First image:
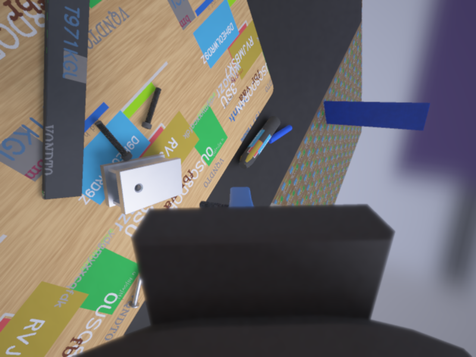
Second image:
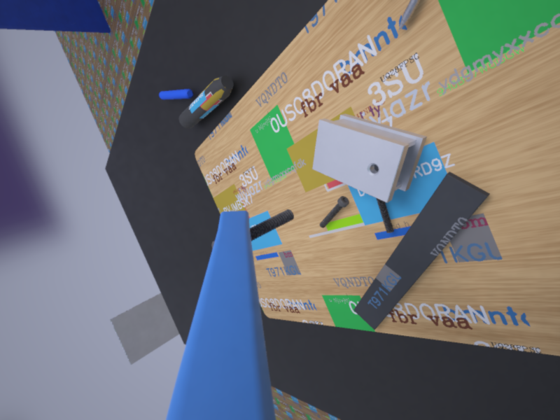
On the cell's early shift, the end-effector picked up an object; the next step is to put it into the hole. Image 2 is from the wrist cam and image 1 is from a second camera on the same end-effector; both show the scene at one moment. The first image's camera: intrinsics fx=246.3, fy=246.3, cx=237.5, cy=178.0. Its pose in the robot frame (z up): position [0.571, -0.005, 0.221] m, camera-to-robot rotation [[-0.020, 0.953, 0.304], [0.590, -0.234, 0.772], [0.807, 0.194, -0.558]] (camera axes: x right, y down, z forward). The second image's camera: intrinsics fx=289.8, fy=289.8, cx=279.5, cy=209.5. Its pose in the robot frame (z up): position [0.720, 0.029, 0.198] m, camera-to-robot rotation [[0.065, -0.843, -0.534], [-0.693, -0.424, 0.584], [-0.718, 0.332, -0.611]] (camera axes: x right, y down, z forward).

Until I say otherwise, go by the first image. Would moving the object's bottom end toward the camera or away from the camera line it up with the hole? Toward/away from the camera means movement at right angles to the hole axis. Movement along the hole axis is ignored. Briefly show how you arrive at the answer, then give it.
The first image: tip at [201, 204], hole at [138, 188]
The second image: tip at [290, 214], hole at [373, 169]
Let g be the gap along the axis, d the offset away from the first image's camera, and s the offset downward in the first image
s ≈ -4.3 mm
In the first image it looks 42.5 mm out along the axis: 0.58 g + 0.81 d + 0.01 s = 42.5
In the second image it looks 2.6 mm across the axis (down is positive): -0.97 d - 0.24 s = 2.6
Solving: g = 75.6 mm, d = -1.6 mm
Answer: Away

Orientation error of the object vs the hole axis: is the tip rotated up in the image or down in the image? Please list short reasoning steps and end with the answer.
Tip at [201, 204]
10 mm back along its center line: [213, 206]
If it were straight, that would be at [212, 208]
The difference has a component of 2.0 px up in the image
At about 1.49 px/mm, that's 2.0 / 1.49 = 1.3 mm
Its tail end leans asin(1.3 / 10) = 7° that way, so its tip points down in the image
Answer: Down

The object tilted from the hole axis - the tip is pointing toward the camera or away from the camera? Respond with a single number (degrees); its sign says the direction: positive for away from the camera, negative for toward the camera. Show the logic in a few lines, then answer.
If it were straight, the object would be seen about 50° from end-on
It's seen about 51° from end-on
Its tail end leans 51 - 50 = 1° away from the camera, so its tip points toward the camera
Answer: -1
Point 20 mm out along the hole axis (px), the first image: [152, 193]
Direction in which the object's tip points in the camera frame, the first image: [-0.85, -0.07, 0.52]
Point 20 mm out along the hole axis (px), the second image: [355, 177]
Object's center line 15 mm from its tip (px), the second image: [266, 226]
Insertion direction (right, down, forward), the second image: [0.72, -0.33, 0.61]
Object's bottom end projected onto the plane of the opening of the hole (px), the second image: [370, 175]
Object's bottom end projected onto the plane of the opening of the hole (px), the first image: [139, 182]

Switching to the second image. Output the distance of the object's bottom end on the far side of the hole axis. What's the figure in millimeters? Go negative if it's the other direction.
3.8

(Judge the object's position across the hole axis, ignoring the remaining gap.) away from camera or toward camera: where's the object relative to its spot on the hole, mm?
away from camera, 3.8 mm
